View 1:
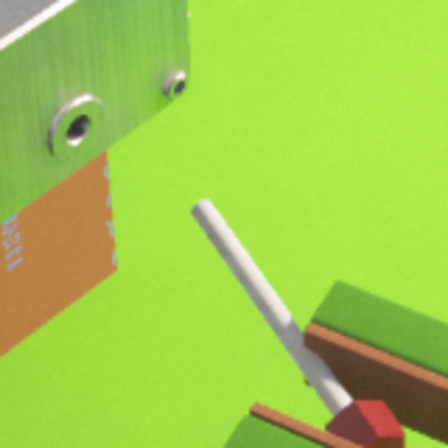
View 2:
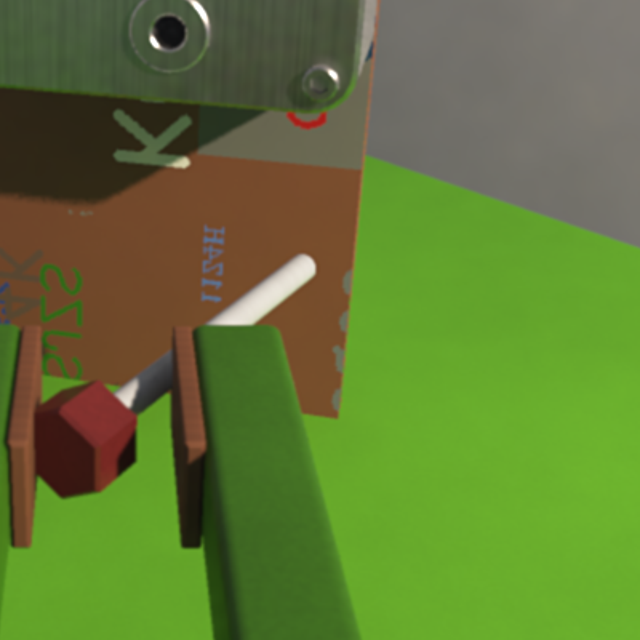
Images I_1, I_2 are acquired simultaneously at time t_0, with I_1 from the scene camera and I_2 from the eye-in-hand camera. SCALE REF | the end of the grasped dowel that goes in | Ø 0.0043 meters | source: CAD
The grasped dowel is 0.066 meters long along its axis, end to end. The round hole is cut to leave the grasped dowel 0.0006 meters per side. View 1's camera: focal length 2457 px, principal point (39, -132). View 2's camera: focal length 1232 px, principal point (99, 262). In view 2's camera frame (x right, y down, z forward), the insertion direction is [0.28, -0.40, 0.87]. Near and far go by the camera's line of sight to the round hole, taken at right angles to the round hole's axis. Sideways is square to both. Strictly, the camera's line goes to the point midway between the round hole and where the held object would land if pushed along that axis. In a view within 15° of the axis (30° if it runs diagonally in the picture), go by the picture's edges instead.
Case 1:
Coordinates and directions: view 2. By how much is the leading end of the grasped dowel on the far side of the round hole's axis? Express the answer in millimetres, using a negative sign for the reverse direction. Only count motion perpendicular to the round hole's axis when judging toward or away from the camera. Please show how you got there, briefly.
View 2: leading end at (303, 266), round hole at (168, 32)
View 1: leading end at (201, 208), round hole at (78, 129)
Let g be the gap along the axis, d the offset away from view 2's camera, and s the offset to the right in view 2
s ≈ 36.8 mm
In view 2 it looks 10.7 mm out along the axis: 0.33 g + 0.91 d - 0.27 s = 10.7
In view 1 it looks 27.4 mm out along the axis: 0.83 g + 0.29 d + 0.47 s = 27.4
Solving: g = 4.9 mm, d = 20.9 mm
=> 20.9
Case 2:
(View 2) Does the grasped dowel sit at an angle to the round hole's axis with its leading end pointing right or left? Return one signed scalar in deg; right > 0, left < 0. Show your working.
Leading end at (303, 266)
50 mm back along its center line: (133, 398)
If it were straight, that would be at (247, 428)
The difference has a component of 111.4 px left
At about 7.96 px/mm, that's 111.4 / 7.96 = 14.0 mm
Its tail end leans asin(14.0 / 50) = 16° that way, so its leading end points right
=> 16
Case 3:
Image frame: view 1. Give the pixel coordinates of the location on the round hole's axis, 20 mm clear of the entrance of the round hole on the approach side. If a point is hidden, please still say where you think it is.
(157, 186)
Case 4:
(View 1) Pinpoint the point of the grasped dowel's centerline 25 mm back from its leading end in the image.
(263, 297)
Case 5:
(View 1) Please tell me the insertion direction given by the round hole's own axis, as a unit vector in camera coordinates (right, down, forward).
[-0.66, -0.42, 0.62]
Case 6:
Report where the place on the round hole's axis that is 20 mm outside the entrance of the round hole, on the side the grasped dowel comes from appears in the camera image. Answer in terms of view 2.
(135, 66)
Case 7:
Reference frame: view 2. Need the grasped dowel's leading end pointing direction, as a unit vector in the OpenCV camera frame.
[0.56, -0.34, 0.75]
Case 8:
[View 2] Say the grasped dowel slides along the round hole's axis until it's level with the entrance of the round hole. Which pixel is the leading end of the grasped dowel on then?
(307, 255)
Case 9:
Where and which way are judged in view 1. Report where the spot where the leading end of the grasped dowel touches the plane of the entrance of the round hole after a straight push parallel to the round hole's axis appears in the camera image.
(184, 196)
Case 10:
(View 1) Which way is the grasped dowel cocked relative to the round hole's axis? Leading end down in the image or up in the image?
up
